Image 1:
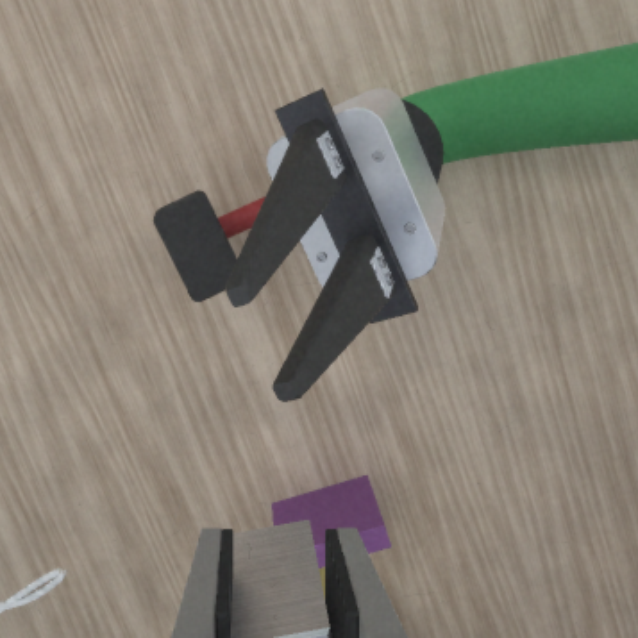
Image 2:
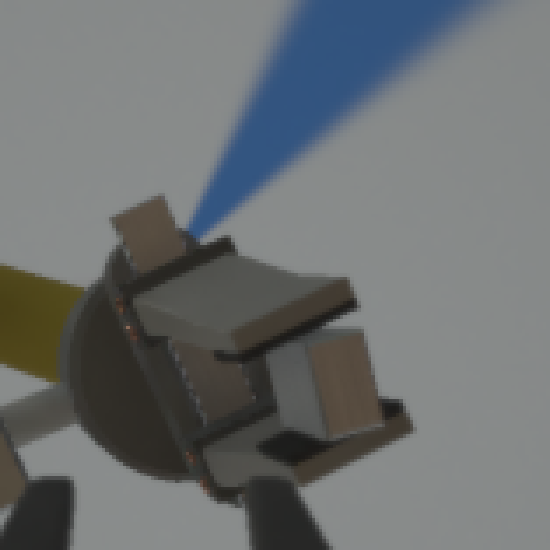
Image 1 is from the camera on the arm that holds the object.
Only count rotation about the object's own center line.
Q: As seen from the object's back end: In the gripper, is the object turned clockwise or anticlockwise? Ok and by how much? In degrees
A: Anticlockwise, 10°
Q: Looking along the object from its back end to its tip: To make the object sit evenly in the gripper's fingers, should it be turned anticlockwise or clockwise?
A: Clockwise
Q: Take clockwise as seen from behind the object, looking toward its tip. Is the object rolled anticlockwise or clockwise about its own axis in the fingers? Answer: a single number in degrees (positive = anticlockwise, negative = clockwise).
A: 10
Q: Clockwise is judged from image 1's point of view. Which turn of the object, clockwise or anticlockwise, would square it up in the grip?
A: Clockwise
